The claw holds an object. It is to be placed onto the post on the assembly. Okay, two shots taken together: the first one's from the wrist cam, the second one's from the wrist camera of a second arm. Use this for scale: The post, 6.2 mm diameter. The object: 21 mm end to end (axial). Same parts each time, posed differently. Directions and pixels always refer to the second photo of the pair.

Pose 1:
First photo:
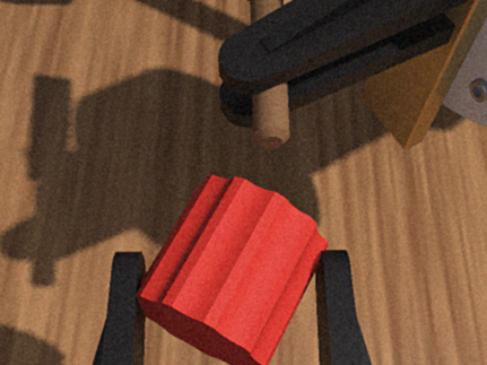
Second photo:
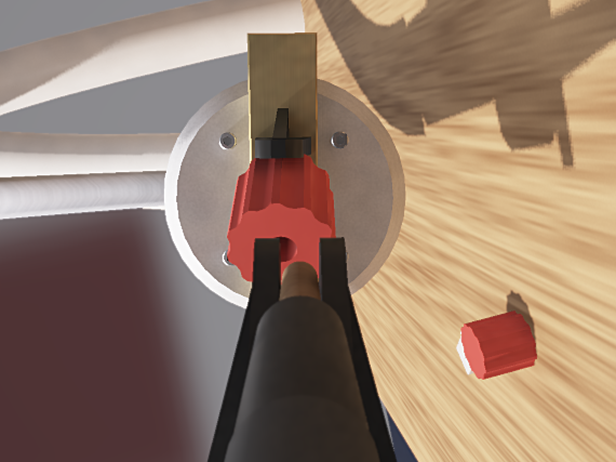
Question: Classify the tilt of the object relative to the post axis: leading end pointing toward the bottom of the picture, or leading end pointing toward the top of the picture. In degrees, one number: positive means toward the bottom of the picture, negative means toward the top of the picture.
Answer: 28
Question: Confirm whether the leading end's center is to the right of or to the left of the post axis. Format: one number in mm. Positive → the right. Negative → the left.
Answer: -3.7
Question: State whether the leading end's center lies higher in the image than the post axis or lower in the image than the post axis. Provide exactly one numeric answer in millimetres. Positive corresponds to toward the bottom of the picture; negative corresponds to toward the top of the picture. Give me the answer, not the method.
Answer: -2.2
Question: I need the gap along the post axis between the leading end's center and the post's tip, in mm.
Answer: 15.9 mm

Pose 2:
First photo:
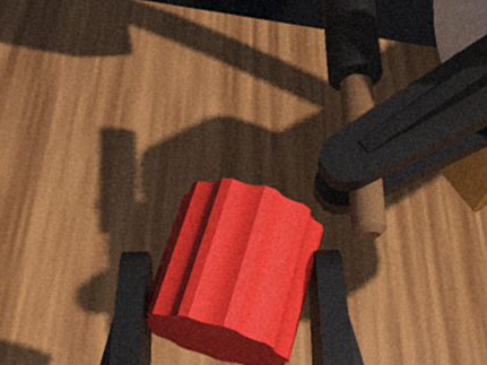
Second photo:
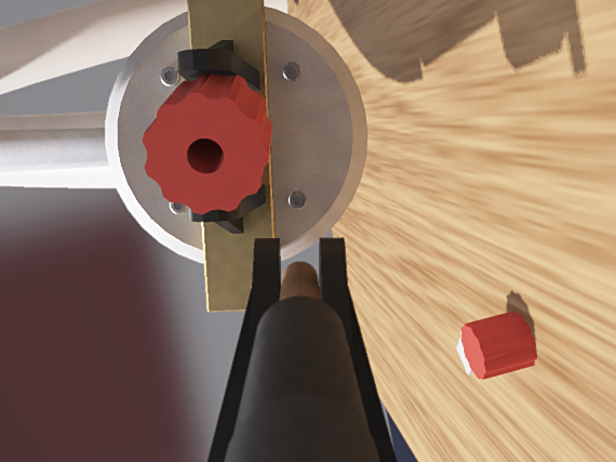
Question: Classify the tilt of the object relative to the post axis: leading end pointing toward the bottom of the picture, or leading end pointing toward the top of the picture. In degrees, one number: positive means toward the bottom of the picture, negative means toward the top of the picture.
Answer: 16
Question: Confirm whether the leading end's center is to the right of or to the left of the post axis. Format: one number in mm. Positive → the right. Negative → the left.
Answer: -16.6
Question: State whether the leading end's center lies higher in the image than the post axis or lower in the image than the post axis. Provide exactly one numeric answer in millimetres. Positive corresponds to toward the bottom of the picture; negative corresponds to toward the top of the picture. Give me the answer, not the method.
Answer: -21.0
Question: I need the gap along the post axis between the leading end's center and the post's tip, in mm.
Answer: 3.3 mm
